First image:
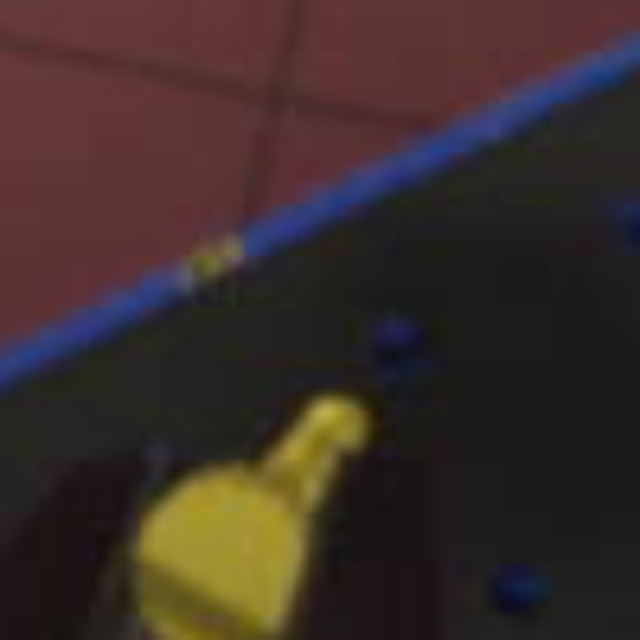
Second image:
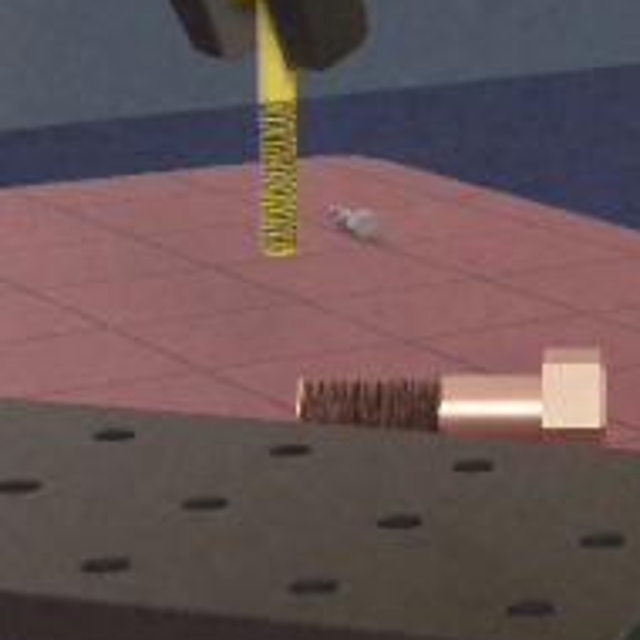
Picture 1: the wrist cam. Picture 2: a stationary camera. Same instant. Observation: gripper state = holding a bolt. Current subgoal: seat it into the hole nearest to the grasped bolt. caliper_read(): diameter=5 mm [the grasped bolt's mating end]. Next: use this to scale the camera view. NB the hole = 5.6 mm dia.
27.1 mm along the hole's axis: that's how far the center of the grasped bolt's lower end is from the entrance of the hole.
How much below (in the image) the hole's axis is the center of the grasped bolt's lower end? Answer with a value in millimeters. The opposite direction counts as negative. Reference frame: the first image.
0.7
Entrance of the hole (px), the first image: x=399, y=350
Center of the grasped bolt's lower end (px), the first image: x=336, y=426
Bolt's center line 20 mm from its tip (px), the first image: x=283, y=491
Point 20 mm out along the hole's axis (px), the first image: x=360, y=398
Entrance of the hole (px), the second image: x=290, y=450
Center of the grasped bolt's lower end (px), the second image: x=279, y=251
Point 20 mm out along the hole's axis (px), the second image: x=288, y=303
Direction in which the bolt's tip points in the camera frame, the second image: [0.00, 0.99, 0.13]
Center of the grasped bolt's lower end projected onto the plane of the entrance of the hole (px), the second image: x=282, y=450
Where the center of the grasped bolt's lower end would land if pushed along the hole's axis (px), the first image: x=391, y=358
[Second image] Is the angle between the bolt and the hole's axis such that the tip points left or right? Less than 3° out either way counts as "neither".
neither
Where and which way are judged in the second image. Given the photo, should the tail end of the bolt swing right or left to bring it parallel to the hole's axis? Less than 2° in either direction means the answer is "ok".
ok
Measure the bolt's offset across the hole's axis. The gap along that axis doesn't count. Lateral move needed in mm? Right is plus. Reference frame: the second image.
1.0 mm
